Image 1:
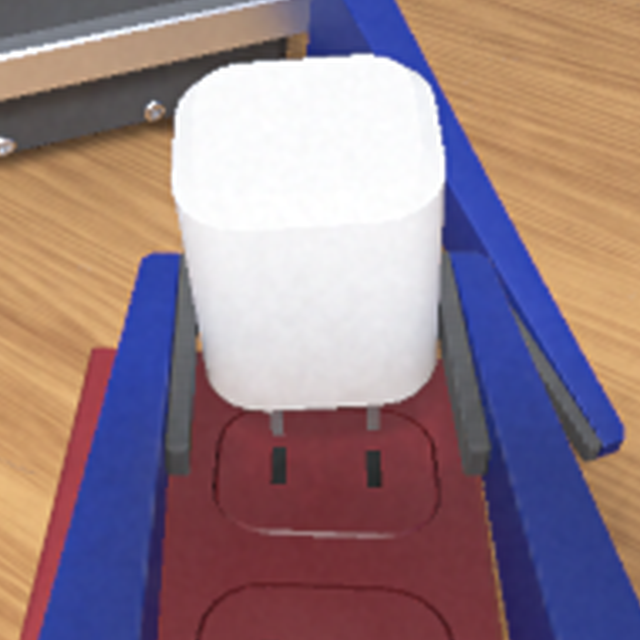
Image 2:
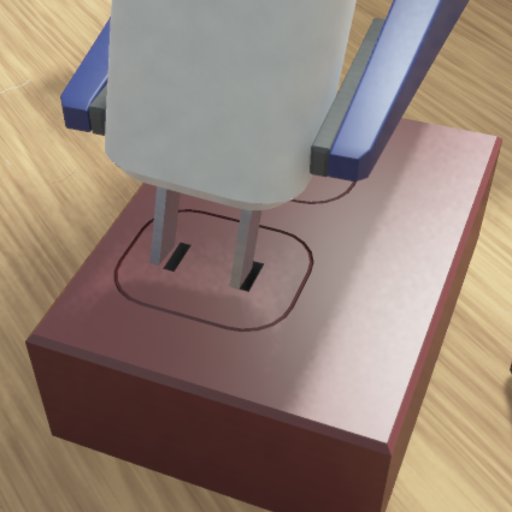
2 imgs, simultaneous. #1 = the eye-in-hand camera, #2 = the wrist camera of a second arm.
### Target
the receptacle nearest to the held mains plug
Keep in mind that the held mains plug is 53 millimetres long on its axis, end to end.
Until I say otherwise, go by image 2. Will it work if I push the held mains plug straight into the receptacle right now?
Not yet. Swing the held mains plug's rear end 9° to the left and 10° nearer to the camera, pivoting on its lower end. Turn it 3° clockwise, as seen from its rear end. Move the held mains plug 1.9 mm to the right and 5.0 mm further from the camera. Then guide it straight in.
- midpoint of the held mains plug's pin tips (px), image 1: (324, 414)
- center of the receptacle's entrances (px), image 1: (326, 467)
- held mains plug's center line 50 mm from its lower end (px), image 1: (306, 143)
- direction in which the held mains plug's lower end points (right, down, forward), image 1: [0.08, 0.67, 0.73]
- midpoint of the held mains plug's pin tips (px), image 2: (201, 267)
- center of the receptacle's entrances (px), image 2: (213, 266)
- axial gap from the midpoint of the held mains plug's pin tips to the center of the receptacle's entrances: 4.6 mm
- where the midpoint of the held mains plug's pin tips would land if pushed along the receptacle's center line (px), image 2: (202, 288)
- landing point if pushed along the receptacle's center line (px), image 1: (323, 439)
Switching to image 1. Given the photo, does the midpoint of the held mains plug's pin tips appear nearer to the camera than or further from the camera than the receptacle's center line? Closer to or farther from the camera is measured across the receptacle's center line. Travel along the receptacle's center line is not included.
further
